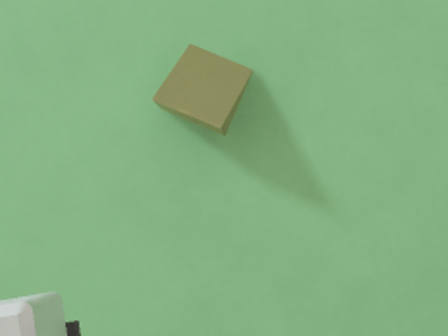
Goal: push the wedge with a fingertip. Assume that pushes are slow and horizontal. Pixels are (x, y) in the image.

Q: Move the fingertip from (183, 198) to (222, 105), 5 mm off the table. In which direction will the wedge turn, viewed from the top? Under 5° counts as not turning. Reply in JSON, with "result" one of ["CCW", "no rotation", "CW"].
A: {"result": "CCW"}

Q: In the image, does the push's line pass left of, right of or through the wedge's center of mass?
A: Right of it

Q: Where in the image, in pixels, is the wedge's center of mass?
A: (201, 95)
